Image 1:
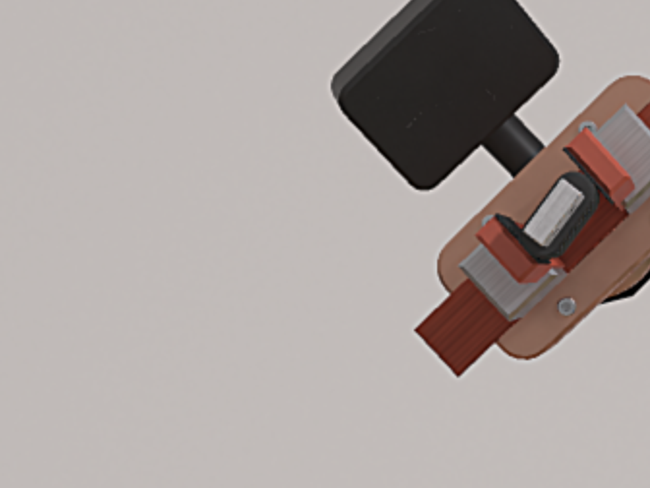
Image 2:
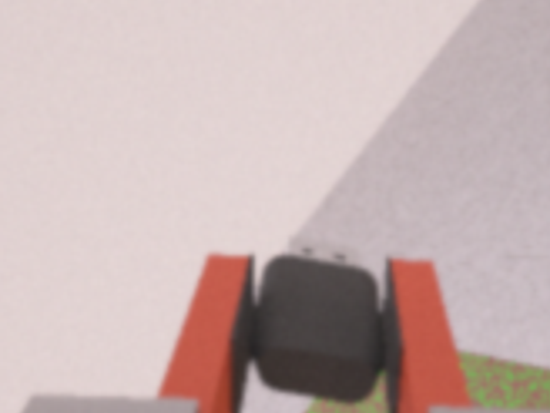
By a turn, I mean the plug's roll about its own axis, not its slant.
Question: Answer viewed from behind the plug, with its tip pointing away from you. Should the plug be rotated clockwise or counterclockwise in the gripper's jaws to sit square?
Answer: counterclockwise
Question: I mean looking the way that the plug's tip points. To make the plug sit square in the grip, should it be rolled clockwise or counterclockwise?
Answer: counterclockwise
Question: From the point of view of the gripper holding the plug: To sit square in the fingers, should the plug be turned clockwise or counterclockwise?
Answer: counterclockwise
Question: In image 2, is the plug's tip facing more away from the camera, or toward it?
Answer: away
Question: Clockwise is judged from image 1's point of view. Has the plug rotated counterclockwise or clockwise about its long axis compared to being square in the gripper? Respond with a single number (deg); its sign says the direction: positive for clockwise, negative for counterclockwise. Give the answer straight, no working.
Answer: -10
